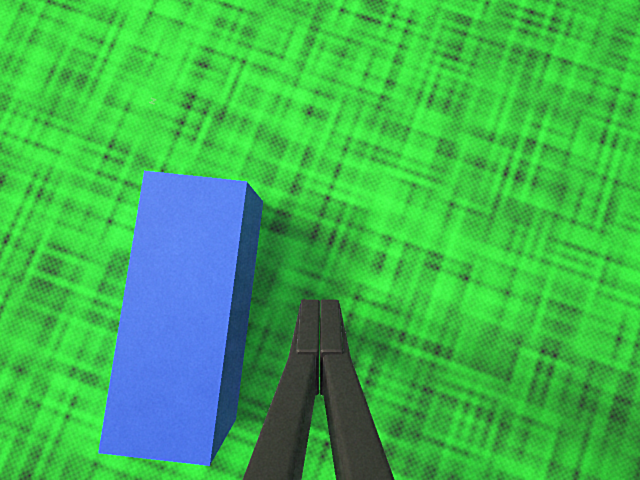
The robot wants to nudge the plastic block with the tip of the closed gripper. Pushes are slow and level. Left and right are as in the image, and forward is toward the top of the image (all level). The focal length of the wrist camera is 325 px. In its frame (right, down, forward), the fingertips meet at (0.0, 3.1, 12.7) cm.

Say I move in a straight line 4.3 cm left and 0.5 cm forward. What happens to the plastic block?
It slides along with almost no turn.

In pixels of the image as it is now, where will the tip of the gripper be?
(209, 306)

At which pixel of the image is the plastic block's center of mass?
(194, 306)
